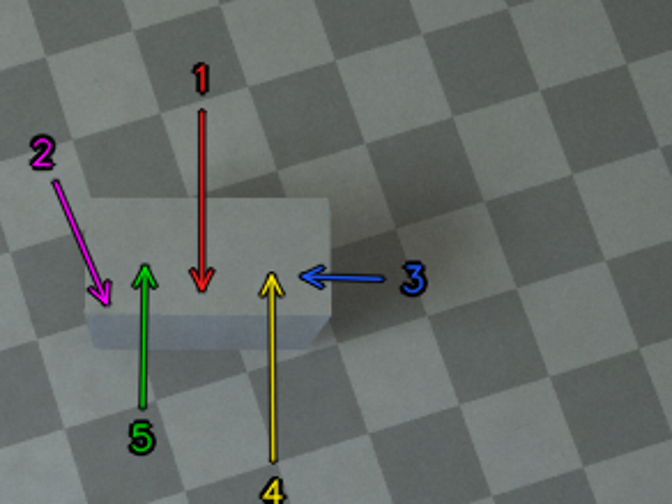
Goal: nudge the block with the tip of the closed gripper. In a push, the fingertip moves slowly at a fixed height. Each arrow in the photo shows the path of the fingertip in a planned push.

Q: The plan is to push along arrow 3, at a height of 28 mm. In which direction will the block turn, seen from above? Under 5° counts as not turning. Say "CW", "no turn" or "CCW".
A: no turn
